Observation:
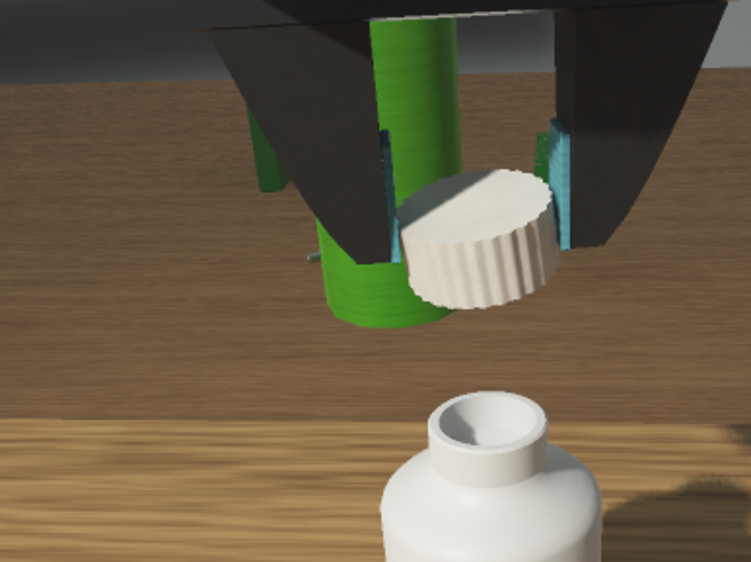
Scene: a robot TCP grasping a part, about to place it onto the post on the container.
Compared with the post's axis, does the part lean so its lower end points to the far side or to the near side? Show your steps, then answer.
If it were straight, the part would be seen about 68° from end-on
It's seen about 61° from end-on
Its rear end leans 68 - 61 = 7° to the near side, so its lower end points to the far side
Answer: Far side

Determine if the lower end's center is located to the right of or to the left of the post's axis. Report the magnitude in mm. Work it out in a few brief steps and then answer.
Lower end at [484, 267], post at [487, 419]
Gap along the axis ≈ 35.6 mm
Pushed straight on, it lands at [490, 414]
Its miss has a component of 2.7 px right
Scale that way ≈ 4.44 px/mm
Offset = 2.7 / 4.44 = 0.6 mm
Answer: 0.6 mm right

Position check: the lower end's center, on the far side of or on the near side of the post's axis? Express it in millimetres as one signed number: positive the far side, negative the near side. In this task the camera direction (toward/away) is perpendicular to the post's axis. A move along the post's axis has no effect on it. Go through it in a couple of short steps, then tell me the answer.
Lower end at [484, 267], post at [487, 419]
Gap along the axis ≈ 35.6 mm
Pushed straight on, it lands at [490, 414]
Its miss has a component of 4.5 px to the far side
Scale that way ≈ 2.25 px/mm
Offset = 4.5 / 2.25 = 2.0 mm
Answer: 2.0

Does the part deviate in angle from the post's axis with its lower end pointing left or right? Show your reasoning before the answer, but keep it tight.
Lower end at [484, 267]
10 mm back along its center line: [476, 224]
If it were straight, that would be at [482, 221]
The difference has a component of 5.9 px left
At about 4.95 px/mm, that's 5.9 / 4.95 = 1.2 mm
Its rear end leans asin(1.2 / 10) = 7° that way, so its lower end points right
Answer: Right

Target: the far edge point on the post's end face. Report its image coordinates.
[486, 391]

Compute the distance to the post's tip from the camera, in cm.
21.6 cm

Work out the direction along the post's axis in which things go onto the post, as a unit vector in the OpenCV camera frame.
[0.04, 0.87, 0.50]
